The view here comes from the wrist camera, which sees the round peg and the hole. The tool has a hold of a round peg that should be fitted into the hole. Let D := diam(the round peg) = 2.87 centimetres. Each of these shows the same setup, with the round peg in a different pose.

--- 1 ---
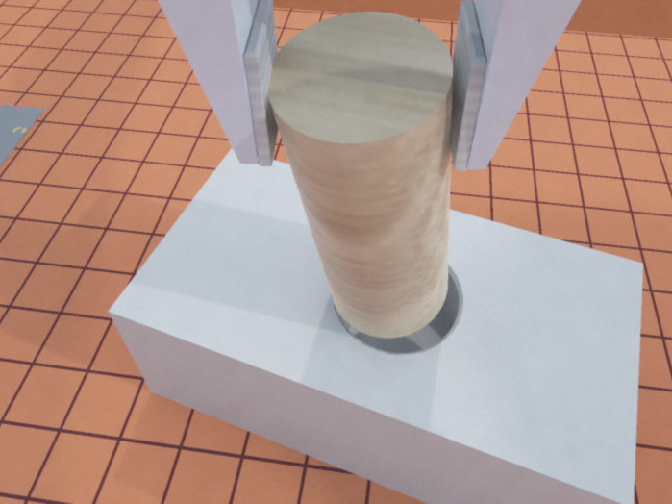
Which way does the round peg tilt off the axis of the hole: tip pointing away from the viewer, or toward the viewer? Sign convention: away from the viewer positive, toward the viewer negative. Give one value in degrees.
7.8
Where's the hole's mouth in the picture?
(397, 293)
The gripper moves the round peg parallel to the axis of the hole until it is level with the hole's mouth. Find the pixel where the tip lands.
(387, 293)
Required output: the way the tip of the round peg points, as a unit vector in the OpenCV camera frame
[0.10, 0.62, 0.78]

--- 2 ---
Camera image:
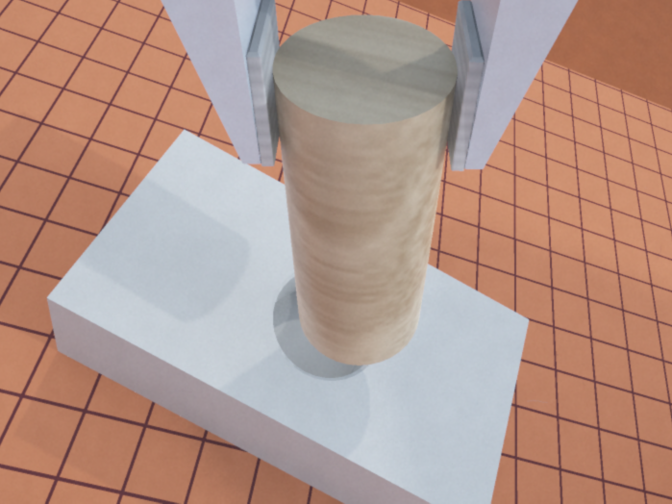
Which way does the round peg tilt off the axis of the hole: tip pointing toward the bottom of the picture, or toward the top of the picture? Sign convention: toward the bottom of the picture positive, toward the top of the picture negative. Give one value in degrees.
10.9
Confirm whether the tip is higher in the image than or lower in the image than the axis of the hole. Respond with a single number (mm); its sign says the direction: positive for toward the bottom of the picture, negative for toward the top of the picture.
6.0
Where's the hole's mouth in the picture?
(328, 319)
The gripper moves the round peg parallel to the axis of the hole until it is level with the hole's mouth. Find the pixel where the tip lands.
(327, 340)
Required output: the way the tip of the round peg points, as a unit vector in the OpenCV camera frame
[-0.01, 0.71, 0.70]

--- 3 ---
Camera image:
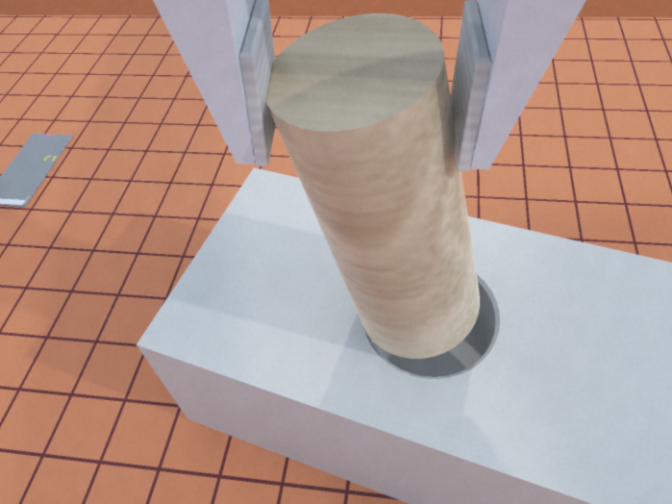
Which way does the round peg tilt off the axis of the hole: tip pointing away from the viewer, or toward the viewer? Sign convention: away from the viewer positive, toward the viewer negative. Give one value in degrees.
1.4
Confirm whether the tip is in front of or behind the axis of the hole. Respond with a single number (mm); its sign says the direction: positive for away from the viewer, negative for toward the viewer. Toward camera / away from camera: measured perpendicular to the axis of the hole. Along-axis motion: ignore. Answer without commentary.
0.8
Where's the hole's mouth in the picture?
(430, 313)
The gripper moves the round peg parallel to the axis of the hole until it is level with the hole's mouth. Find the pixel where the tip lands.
(418, 310)
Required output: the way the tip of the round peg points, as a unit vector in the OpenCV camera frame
[0.22, 0.68, 0.70]

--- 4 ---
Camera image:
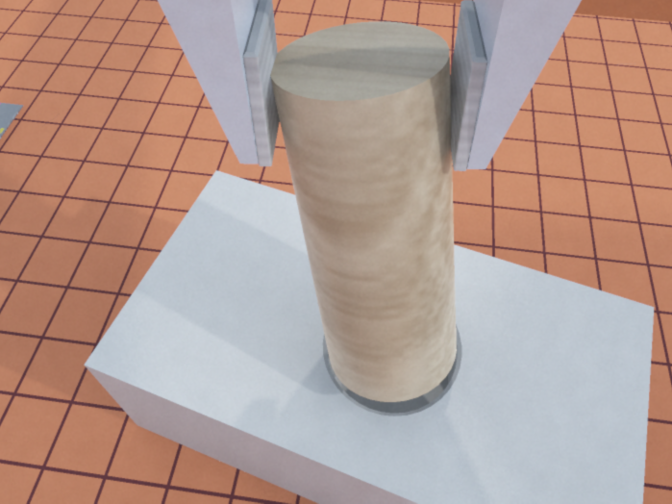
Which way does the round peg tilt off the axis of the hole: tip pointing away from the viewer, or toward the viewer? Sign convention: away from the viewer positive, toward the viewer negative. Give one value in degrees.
-14.2
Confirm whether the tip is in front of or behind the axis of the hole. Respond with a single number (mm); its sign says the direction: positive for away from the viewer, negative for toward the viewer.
-3.0
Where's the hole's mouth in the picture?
(392, 343)
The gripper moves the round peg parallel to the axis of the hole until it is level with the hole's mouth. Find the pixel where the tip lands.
(390, 356)
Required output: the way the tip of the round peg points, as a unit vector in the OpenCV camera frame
[0.11, 0.82, 0.56]

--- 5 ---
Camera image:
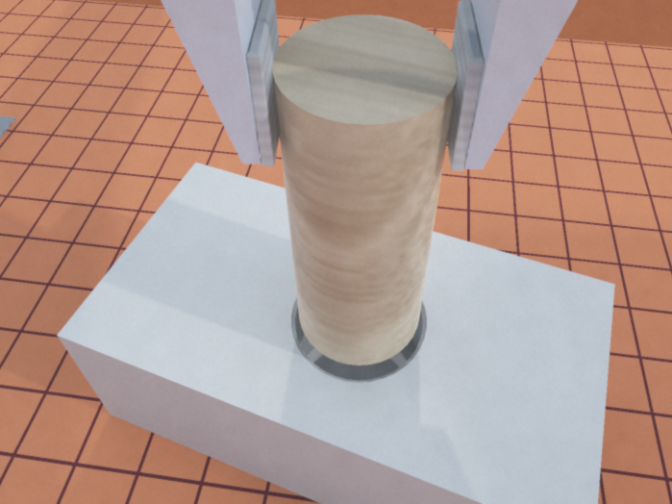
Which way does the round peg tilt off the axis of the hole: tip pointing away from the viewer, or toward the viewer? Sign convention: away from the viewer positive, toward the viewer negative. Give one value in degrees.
0.0
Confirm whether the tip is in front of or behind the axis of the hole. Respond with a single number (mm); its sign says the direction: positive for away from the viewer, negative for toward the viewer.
0.0
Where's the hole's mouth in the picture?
(359, 316)
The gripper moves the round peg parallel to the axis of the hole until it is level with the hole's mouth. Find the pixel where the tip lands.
(359, 316)
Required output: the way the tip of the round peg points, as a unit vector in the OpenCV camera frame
[-0.01, 0.71, 0.70]

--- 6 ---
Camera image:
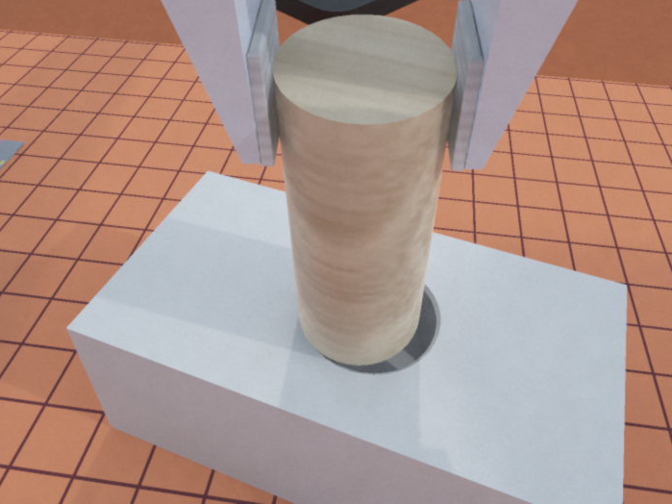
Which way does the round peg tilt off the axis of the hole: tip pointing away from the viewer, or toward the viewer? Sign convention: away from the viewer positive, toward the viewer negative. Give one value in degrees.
6.3
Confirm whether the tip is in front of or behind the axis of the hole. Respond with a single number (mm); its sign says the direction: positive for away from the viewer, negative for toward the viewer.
-0.4
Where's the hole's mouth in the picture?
(372, 313)
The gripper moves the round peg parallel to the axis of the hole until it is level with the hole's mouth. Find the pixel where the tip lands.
(359, 313)
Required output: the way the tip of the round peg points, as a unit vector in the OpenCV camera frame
[-0.01, 0.71, 0.70]

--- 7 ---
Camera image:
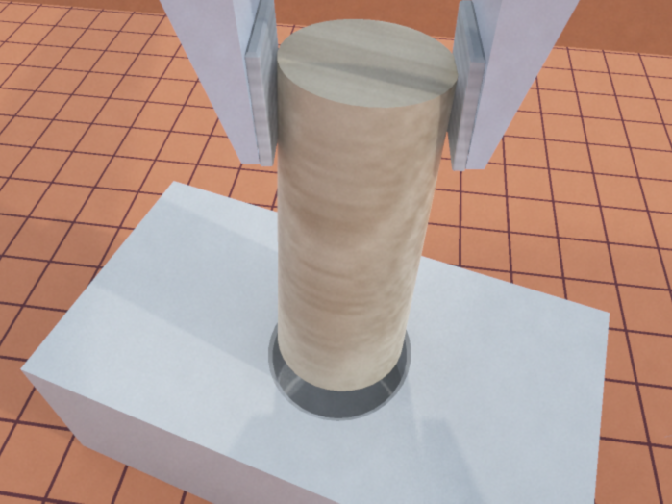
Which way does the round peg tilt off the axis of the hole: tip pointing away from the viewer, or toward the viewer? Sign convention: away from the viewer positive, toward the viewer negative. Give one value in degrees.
-7.0
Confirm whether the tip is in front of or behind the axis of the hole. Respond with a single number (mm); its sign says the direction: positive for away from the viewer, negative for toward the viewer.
2.1
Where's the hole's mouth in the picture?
(339, 348)
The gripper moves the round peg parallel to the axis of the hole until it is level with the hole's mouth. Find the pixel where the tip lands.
(340, 340)
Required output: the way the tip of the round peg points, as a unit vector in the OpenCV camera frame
[-0.08, 0.79, 0.61]

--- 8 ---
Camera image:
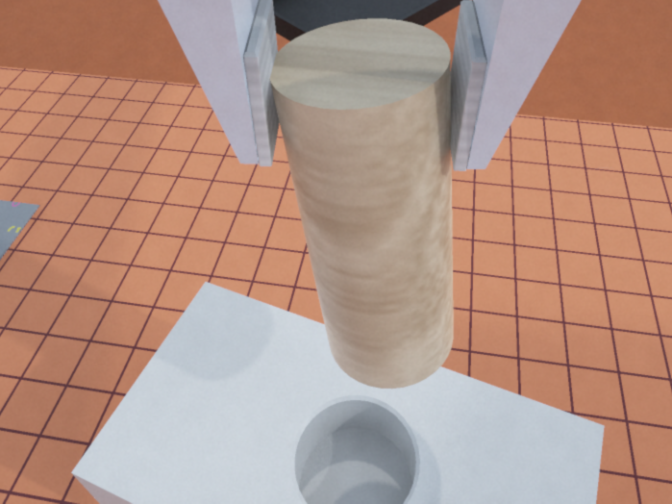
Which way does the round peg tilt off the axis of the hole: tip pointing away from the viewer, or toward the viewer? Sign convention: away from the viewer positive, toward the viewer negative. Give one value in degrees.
-5.3
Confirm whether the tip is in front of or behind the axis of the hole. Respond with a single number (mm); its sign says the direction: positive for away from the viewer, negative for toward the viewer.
14.7
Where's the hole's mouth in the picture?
(355, 458)
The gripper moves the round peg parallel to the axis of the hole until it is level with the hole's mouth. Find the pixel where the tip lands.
(386, 402)
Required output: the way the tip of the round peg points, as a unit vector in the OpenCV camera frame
[0.10, 0.78, 0.61]
